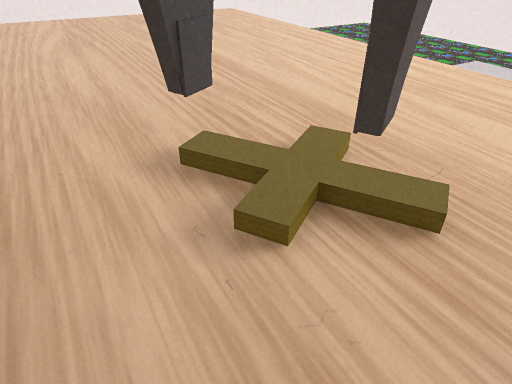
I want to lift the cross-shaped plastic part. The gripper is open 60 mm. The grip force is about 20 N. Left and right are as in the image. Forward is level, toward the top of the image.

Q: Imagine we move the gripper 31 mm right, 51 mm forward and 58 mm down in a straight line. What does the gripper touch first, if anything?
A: The cross-shaped plastic part
